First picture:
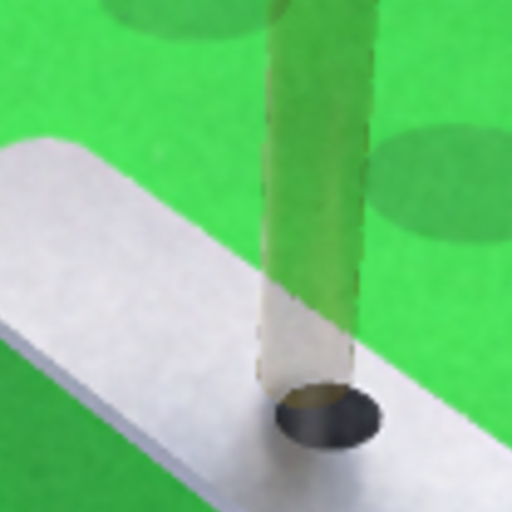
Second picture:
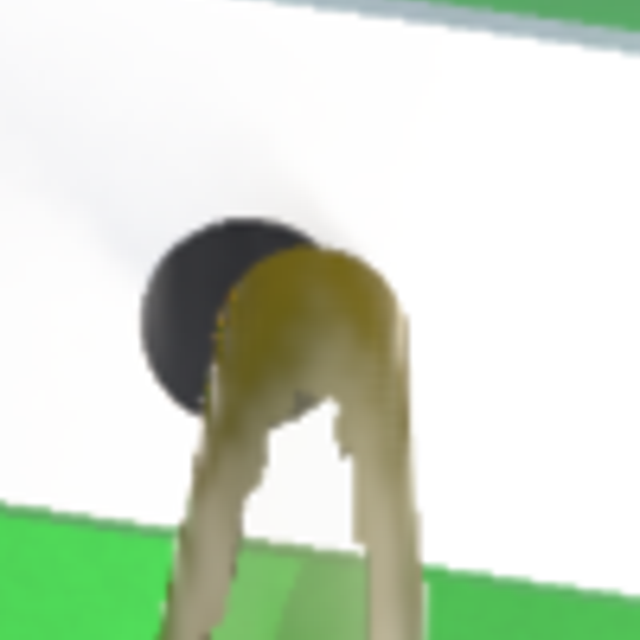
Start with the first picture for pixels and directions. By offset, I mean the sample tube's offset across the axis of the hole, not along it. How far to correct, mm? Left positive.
-2.2 mm
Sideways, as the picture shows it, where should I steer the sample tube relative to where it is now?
Further right
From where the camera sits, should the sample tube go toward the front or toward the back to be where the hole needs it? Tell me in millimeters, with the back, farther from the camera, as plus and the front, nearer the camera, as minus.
-1.9 mm
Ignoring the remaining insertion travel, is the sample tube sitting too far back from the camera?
Yes.
